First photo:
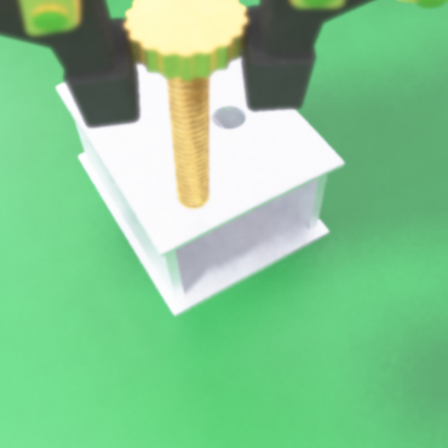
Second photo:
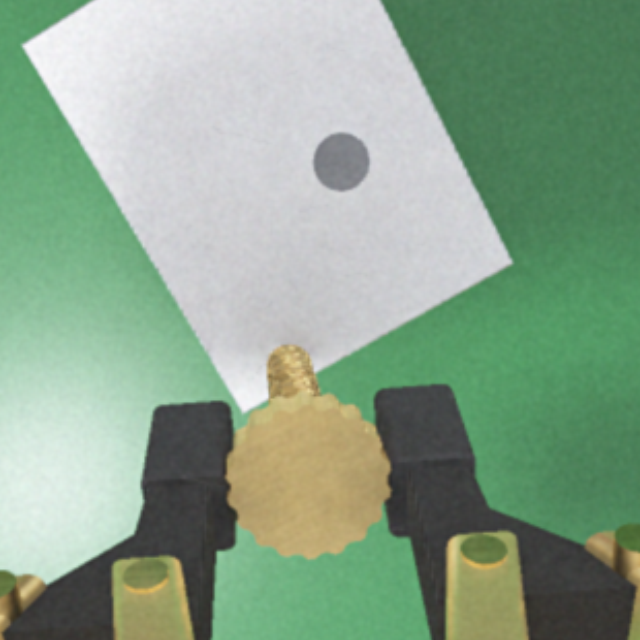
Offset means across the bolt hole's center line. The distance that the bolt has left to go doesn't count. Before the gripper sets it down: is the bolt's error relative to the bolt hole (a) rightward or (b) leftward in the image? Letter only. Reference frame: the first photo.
b
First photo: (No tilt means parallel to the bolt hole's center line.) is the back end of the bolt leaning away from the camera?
no
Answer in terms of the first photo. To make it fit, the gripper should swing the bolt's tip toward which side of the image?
Right
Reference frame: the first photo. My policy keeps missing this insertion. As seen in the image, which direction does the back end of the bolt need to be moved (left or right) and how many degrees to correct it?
Left, 2 degrees
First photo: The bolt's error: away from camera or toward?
Toward the camera.
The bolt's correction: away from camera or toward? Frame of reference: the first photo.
Away from the camera.
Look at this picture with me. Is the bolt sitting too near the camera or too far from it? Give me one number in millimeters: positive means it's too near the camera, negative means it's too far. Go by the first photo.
+32.7 mm
